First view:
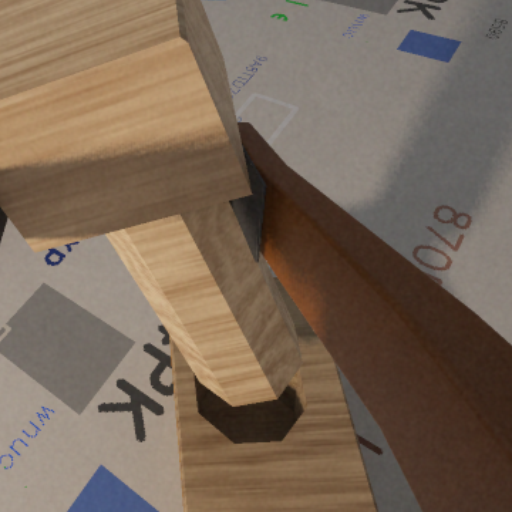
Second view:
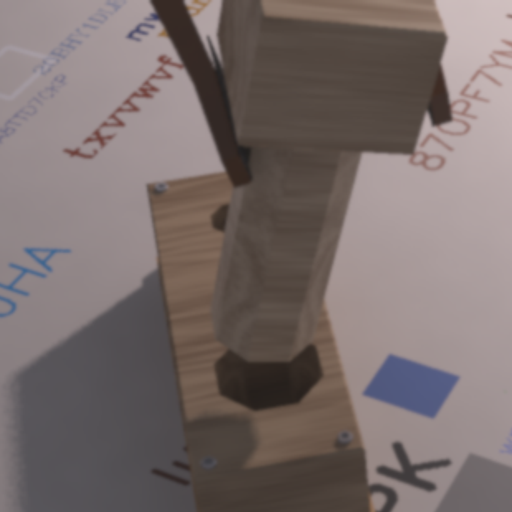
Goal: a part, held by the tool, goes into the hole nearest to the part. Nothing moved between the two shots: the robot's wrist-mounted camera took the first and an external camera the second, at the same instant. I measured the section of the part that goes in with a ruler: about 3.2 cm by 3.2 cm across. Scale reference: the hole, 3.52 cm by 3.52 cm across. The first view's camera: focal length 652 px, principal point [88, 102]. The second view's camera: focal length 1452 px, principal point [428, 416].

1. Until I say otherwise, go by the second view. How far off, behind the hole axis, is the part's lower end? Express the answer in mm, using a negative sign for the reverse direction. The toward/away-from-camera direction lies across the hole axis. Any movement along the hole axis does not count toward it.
-1

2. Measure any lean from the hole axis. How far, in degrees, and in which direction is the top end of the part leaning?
15° to the right

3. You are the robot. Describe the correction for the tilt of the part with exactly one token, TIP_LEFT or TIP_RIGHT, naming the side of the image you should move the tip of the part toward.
TIP_RIGHT

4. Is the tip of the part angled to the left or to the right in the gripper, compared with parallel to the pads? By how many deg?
25° left
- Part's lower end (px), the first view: [247, 353]
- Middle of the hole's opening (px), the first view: [248, 387]
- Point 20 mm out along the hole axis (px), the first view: [247, 357]
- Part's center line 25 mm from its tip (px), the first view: [223, 308]
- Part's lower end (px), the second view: [261, 325]
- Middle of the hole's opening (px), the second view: [268, 370]
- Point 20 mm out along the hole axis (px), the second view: [262, 327]
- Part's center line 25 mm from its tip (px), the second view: [274, 269]
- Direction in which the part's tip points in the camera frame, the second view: [-0.24, 0.65, 0.72]
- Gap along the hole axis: 21 mm
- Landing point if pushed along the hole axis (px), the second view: [268, 371]
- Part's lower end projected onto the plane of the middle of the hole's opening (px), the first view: [248, 385]

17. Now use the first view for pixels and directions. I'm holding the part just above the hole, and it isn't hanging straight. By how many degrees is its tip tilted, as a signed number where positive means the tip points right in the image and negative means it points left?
15°
